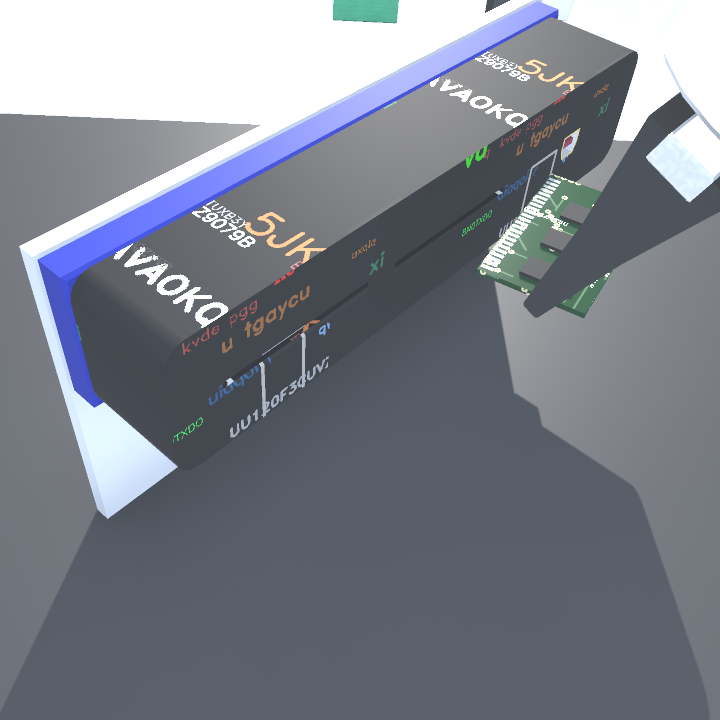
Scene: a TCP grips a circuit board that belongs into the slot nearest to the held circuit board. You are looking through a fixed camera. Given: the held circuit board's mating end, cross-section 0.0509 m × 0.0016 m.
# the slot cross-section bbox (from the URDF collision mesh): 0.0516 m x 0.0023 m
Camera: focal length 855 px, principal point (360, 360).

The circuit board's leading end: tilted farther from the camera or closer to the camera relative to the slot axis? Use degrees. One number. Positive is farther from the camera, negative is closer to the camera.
-9
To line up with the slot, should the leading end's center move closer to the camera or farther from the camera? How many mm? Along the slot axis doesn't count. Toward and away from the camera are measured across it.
3.0 mm farther
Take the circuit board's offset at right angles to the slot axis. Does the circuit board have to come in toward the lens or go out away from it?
out
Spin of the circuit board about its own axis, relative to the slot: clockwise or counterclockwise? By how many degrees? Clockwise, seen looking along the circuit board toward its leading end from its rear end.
1° counterclockwise
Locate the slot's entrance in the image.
(453, 226)
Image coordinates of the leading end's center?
(515, 220)
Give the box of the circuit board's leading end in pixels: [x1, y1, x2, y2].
[476, 174, 550, 271]
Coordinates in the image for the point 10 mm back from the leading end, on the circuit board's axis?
(549, 233)
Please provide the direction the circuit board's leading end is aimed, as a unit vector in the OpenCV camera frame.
[-0.86, -0.41, 0.32]
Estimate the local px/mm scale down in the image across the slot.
3.5
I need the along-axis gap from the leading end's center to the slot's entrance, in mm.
17.1
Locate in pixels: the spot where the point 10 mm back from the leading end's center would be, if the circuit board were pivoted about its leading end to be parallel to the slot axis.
(546, 236)
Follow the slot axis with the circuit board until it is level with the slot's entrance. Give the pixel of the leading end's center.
(466, 193)
